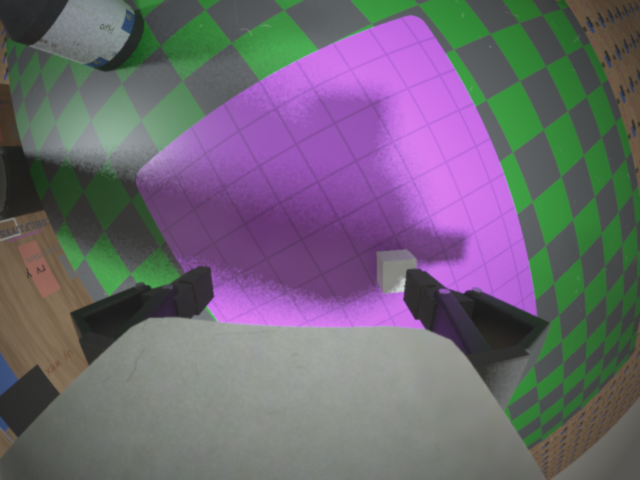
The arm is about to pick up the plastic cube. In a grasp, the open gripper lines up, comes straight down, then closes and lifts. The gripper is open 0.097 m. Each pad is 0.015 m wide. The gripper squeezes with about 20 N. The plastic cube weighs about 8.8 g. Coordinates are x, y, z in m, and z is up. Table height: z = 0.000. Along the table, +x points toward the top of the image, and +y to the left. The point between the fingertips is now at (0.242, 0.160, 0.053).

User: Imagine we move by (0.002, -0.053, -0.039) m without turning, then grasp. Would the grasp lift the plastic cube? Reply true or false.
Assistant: true
